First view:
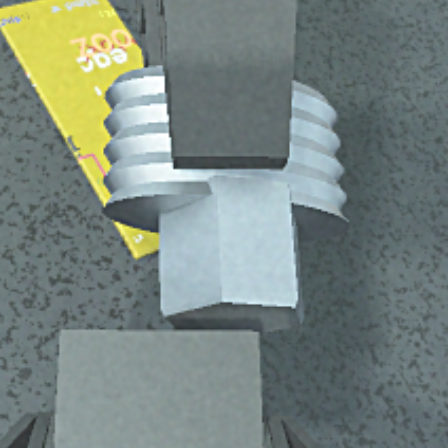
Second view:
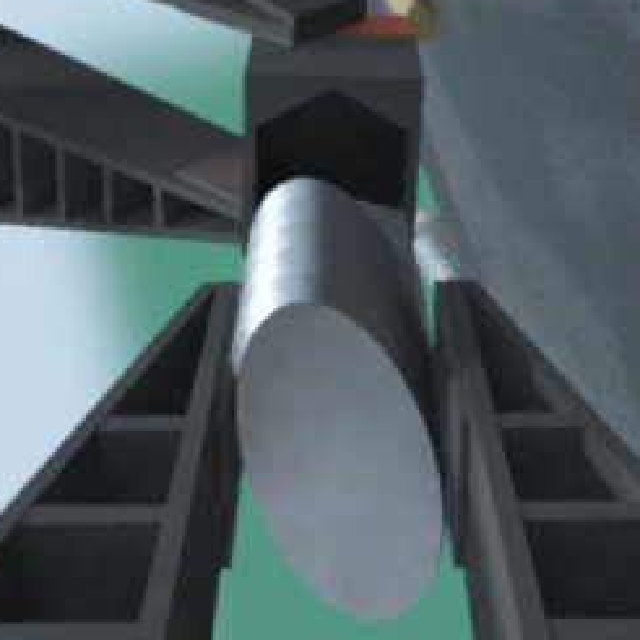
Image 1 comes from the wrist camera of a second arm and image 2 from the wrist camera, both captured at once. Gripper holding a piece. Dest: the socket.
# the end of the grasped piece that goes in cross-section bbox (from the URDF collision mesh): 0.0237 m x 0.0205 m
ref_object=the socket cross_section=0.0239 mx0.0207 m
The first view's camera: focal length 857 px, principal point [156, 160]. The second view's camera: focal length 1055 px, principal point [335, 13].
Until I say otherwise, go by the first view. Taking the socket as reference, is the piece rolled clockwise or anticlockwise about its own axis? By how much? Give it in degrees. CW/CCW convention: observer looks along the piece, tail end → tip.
17° anticlockwise

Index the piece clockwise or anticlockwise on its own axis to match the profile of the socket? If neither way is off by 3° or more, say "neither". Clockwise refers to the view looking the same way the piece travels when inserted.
Clockwise
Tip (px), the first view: [234, 320]
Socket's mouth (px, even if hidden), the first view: [158, 349]
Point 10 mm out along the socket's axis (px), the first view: [159, 284]
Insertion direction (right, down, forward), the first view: [-0.01, 0.91, -0.42]
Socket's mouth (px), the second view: [330, 169]
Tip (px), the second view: [339, 264]
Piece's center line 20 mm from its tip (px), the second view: [340, 352]
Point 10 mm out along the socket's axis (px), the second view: [330, 204]
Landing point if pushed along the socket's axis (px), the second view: [339, 245]
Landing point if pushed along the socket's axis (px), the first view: [235, 352]

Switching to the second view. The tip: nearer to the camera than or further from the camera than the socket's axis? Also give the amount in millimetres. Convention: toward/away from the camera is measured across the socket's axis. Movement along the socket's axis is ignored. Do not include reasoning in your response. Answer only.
12 mm further

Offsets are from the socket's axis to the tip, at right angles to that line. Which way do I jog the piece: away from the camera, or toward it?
toward
